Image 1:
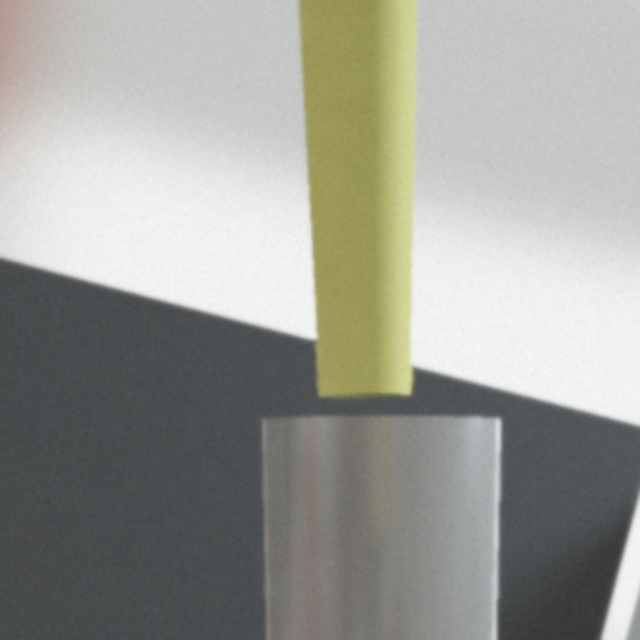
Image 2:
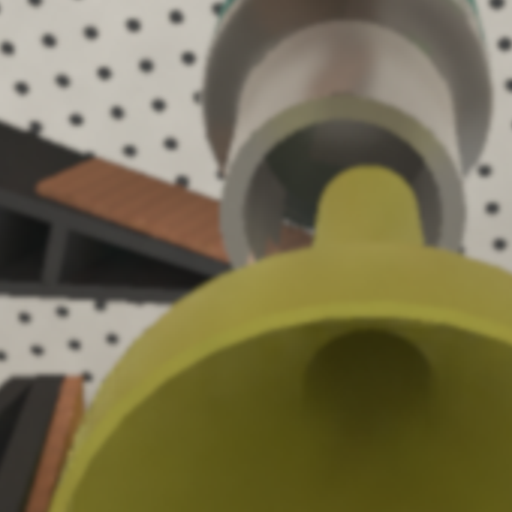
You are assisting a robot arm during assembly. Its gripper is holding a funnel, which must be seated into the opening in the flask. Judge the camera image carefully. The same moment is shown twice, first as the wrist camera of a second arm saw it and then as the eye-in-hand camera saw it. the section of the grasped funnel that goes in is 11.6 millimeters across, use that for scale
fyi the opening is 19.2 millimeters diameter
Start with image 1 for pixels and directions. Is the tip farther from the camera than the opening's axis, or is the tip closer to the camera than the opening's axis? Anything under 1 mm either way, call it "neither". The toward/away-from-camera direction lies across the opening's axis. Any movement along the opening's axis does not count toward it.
farther
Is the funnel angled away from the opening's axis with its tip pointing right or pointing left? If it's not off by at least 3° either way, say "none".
none
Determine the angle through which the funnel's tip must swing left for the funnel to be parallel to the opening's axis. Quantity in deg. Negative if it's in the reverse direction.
1.0
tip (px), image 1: (364, 395)
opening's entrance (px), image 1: (381, 419)
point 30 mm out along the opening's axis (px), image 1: (381, 94)
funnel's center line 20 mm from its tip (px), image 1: (360, 184)
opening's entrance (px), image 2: (342, 217)
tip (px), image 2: (368, 214)
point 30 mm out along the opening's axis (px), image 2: (338, 334)
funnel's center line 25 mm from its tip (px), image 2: (368, 305)
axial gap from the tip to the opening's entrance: 2.5 mm
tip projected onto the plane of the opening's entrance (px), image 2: (368, 206)
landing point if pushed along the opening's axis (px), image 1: (364, 420)
